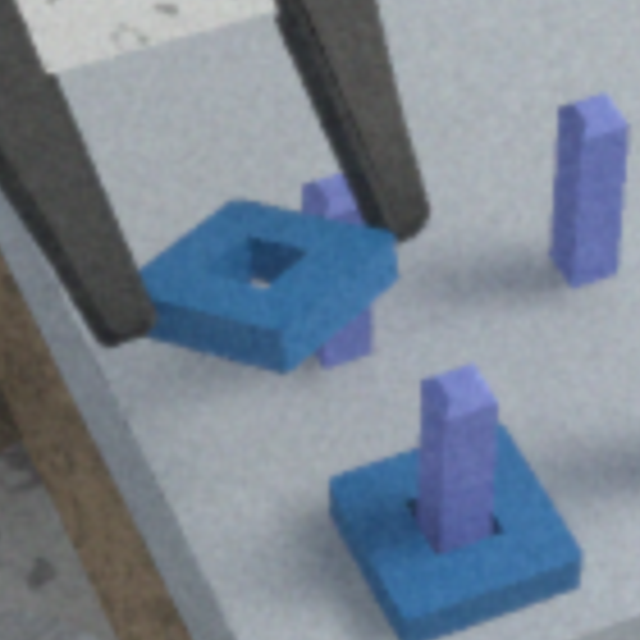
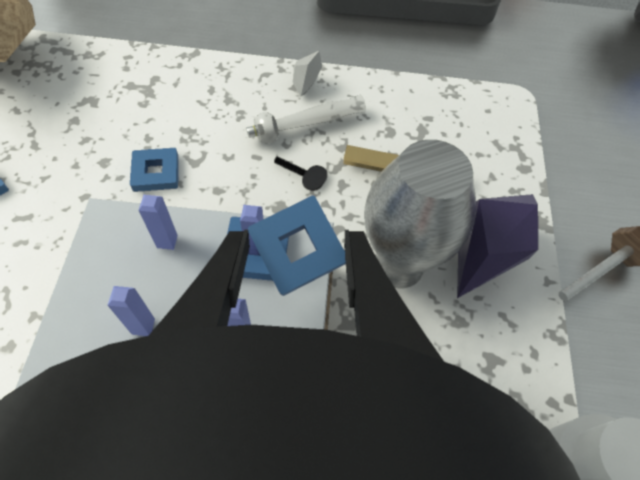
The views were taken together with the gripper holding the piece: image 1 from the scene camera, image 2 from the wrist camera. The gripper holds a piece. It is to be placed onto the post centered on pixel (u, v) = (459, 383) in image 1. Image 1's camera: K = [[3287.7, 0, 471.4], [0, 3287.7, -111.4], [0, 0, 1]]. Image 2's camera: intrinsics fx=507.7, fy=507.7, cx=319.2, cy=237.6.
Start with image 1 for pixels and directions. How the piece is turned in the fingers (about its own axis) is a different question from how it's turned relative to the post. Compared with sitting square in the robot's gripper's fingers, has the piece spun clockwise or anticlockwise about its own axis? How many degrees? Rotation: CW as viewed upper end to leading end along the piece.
anticlockwise, 27.4 deg
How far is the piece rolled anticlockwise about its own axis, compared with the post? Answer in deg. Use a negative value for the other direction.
33.0
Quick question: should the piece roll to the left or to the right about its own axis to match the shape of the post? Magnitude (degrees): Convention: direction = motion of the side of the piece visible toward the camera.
left, 33.0 deg
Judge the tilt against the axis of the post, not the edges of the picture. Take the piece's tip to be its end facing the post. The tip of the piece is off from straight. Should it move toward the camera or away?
away
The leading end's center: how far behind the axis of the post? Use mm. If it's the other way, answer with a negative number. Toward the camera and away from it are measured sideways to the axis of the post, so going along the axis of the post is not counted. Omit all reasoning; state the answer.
6
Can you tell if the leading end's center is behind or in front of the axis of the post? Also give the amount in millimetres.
behind, 6 mm
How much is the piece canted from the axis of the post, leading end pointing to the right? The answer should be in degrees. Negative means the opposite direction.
6.5
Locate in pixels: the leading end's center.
[262, 305]
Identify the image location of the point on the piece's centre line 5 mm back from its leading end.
[257, 263]
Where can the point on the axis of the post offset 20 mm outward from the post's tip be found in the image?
[465, 246]
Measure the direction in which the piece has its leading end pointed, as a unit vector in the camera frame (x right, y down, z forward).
[0.09, 0.92, 0.39]
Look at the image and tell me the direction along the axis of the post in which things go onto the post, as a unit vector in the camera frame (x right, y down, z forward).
[-0.03, 0.77, 0.63]
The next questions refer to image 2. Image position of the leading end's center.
[298, 247]
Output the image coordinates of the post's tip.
[251, 211]
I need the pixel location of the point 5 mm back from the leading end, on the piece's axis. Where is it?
[297, 243]
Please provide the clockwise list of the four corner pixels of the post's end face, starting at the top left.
[246, 205], [257, 207], [256, 217], [244, 215]
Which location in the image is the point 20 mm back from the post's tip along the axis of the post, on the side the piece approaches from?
[245, 171]
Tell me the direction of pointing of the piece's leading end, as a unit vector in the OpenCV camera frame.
[0.00, 0.22, 0.98]
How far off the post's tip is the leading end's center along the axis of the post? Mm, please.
5 mm
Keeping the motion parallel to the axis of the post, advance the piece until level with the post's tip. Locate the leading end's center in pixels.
[298, 255]
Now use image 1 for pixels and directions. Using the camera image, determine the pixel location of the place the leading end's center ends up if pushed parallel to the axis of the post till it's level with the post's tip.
[263, 339]
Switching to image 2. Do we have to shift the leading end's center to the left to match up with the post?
yes
